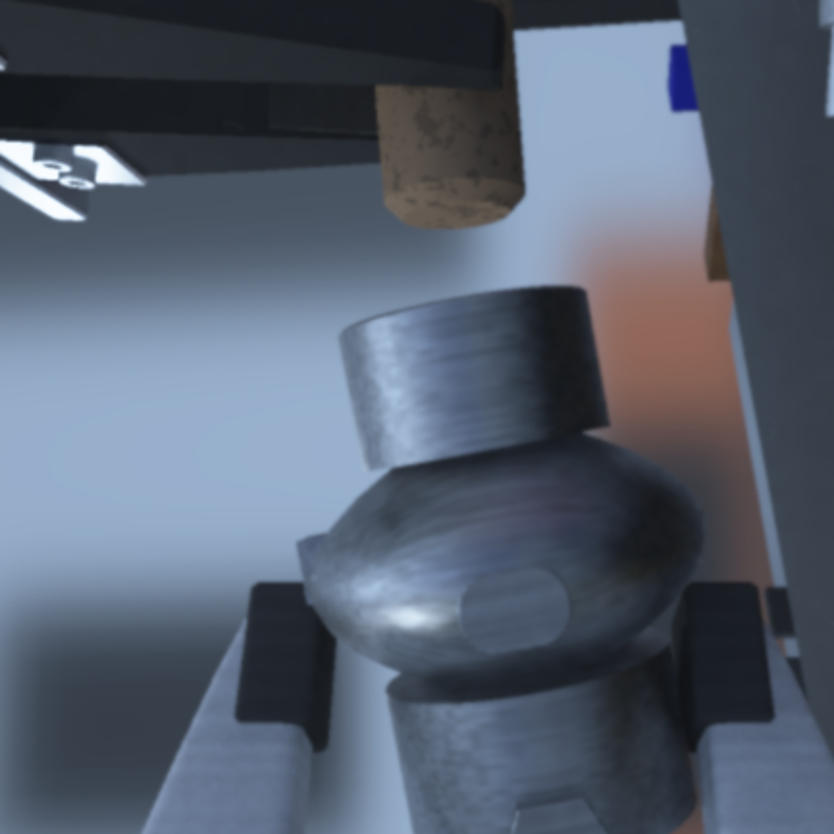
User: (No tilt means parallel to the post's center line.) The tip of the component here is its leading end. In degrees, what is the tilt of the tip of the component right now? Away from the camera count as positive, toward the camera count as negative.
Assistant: -2.0°
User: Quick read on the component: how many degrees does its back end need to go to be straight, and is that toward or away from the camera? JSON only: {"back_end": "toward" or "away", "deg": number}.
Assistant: {"back_end": "toward", "deg": 2.0}
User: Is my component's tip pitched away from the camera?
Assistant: No.
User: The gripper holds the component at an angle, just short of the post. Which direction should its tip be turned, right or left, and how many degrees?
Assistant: Right, 6.2 degrees
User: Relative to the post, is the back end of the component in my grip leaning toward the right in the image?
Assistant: Yes
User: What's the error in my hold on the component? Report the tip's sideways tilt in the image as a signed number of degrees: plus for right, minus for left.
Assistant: -6.2°
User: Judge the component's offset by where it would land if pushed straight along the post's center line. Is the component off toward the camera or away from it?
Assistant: toward
